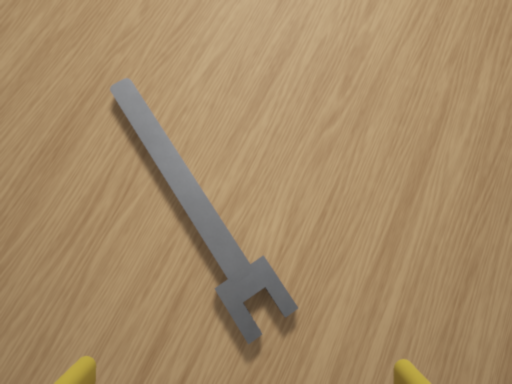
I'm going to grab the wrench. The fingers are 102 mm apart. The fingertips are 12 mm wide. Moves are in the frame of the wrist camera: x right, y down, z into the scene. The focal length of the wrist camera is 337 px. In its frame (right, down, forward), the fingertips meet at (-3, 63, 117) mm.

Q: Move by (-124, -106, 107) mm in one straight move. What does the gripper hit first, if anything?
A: Nothing
